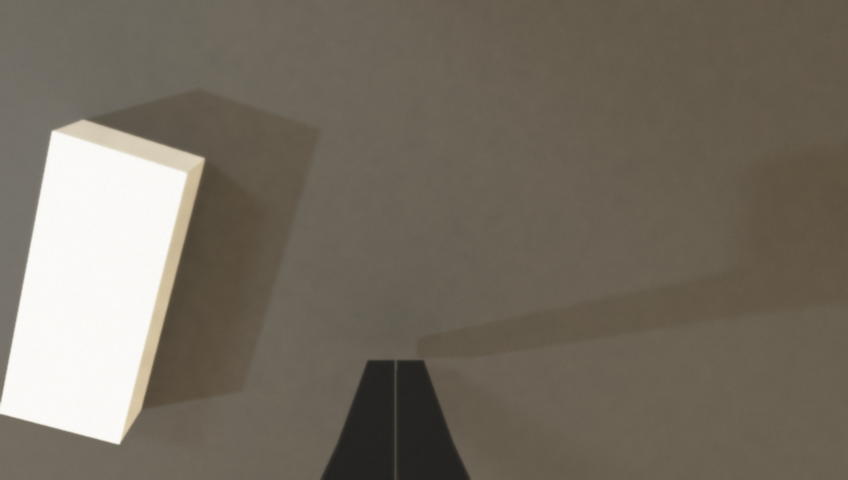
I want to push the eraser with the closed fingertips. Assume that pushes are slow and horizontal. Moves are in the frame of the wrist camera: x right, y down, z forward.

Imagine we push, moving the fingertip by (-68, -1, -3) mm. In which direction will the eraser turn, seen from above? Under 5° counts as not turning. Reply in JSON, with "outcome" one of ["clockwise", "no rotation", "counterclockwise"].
{"outcome": "clockwise"}

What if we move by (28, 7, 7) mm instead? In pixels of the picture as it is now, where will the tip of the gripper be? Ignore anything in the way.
(535, 398)

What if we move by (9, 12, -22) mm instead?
(446, 473)
